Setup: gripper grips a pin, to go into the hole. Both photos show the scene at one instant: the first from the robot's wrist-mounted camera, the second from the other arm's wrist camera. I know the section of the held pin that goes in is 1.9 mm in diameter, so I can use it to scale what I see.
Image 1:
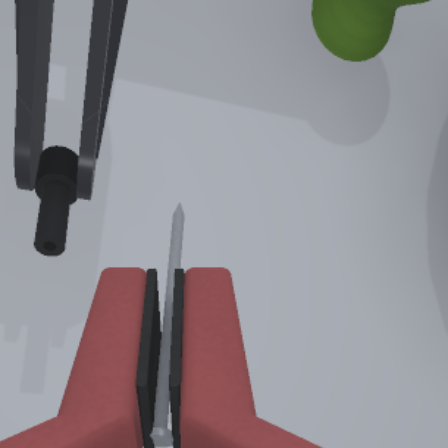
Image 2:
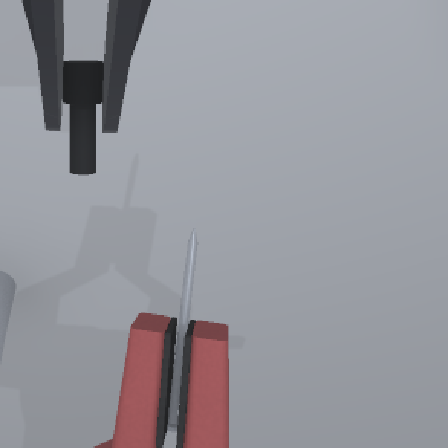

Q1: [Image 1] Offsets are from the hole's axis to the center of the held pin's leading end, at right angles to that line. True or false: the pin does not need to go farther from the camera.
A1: False
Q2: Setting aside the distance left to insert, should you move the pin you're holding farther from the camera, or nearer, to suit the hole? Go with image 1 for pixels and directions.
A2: Farther
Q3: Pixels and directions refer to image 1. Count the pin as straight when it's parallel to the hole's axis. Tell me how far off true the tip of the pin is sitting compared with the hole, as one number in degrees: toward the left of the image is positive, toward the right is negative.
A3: -5°
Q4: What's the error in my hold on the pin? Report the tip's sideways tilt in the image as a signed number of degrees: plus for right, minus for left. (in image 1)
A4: 5°
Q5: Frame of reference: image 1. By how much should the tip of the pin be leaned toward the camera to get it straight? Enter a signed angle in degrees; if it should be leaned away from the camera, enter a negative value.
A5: -3°
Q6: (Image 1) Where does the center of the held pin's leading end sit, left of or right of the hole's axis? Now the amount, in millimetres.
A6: right, 22 mm
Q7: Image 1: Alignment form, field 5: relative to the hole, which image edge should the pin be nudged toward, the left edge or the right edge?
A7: Left edge
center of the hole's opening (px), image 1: (49, 246)
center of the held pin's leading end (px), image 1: (179, 203)
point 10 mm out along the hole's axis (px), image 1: (44, 287)
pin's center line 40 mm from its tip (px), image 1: (160, 429)
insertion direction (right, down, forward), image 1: [-0.05, -0.84, 0.54]
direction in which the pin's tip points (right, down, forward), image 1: [0.04, -0.86, 0.51]
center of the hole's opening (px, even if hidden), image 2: (83, 172)
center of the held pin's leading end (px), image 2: (194, 228)
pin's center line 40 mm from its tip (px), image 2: (172, 418)
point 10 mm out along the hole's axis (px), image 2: (83, 216)
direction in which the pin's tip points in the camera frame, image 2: [0.08, -0.98, -0.19]
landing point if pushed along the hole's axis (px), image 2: (195, 195)
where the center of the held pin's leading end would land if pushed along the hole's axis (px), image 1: (178, 177)
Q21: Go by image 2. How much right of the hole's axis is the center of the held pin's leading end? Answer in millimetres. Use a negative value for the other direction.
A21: 23
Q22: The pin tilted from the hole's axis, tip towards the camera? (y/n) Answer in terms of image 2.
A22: yes
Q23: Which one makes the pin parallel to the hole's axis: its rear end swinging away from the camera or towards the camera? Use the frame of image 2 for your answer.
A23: towards
